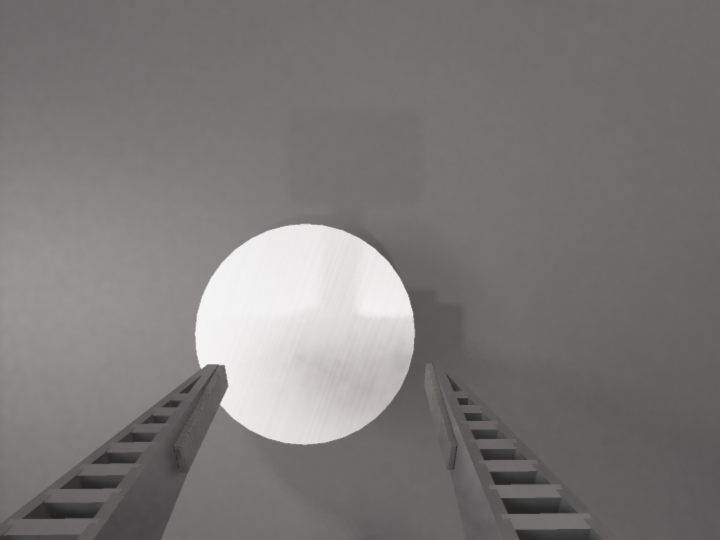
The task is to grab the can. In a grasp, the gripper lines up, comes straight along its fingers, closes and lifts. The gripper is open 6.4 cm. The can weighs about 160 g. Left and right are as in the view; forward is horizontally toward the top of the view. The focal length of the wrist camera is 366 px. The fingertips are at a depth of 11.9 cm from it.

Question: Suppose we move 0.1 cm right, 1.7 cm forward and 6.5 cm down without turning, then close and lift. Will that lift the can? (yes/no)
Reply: no

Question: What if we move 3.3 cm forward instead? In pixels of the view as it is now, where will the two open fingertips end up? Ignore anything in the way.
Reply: (228, 273) and (424, 272)

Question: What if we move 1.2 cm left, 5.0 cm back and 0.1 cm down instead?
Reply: (188, 531) and (389, 529)

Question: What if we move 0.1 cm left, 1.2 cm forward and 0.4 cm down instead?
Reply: (229, 336) and (419, 335)

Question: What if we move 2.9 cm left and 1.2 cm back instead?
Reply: (137, 411) and (336, 410)

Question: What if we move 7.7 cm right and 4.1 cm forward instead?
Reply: (462, 249) and (654, 248)

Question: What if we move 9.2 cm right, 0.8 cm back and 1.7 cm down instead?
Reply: (490, 384) and (661, 383)
